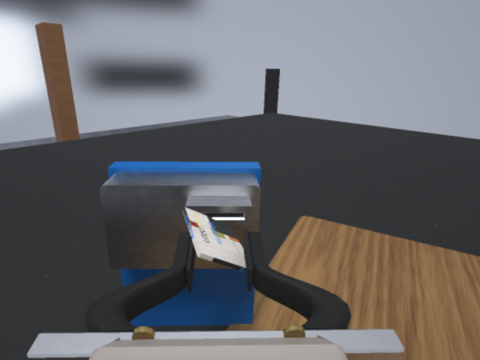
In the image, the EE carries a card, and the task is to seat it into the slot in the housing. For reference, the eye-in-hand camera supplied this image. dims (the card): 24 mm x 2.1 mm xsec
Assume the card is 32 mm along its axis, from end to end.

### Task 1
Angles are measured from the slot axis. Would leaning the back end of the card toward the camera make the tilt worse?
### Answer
No

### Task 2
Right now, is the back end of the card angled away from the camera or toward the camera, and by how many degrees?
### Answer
Away from the camera, 2 degrees

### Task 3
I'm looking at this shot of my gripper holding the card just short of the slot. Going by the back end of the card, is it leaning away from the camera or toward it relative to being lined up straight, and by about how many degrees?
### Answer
Away from the camera, 2°

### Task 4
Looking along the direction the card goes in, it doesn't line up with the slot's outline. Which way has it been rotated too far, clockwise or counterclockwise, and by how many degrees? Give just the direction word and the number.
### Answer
clockwise 31

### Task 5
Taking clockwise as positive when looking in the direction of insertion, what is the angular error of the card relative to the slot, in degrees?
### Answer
31°

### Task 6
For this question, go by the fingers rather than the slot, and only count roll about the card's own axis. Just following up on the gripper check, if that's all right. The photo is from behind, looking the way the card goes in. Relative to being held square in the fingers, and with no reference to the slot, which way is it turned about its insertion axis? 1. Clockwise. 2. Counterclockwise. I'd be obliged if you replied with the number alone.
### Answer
1

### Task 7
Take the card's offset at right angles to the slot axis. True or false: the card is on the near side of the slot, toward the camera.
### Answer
True

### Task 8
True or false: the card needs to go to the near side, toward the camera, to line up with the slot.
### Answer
False

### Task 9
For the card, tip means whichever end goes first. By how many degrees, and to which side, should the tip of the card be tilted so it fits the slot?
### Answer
16° to the right

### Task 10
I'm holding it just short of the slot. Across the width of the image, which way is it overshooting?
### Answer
To the left.
